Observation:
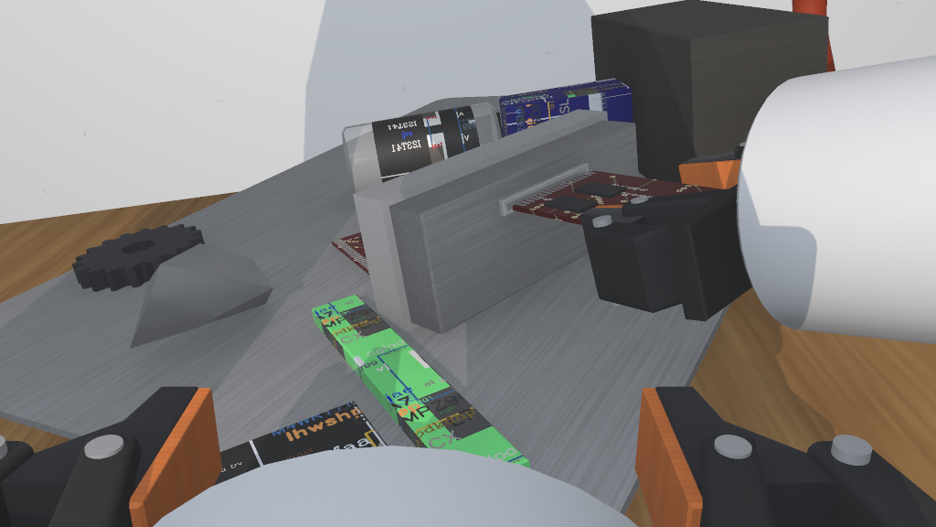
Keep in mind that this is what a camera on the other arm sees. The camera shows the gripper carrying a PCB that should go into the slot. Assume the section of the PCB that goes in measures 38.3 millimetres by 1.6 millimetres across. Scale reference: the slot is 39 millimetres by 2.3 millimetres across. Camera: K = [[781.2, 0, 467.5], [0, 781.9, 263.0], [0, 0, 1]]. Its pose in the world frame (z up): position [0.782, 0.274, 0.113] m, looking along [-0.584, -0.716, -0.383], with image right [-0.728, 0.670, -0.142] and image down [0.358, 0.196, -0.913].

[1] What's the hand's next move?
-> It's lined up and straight, so slide it straight in.
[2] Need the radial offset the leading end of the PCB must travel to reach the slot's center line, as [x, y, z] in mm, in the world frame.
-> [-0.3, 0.0, -0.2]
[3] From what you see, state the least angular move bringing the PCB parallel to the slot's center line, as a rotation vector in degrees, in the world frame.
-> [0, 0, 0]
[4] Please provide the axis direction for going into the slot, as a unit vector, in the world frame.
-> [0.00, -1.00, 0.00]
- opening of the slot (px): [548, 188]
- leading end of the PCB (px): [553, 189]
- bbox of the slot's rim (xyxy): [506, 168, 586, 210]
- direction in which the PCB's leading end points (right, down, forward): [-0.67, -0.20, 0.71]
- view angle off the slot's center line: 48.8°
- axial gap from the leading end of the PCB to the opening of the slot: 2.2 mm
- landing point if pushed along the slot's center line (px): [548, 188]
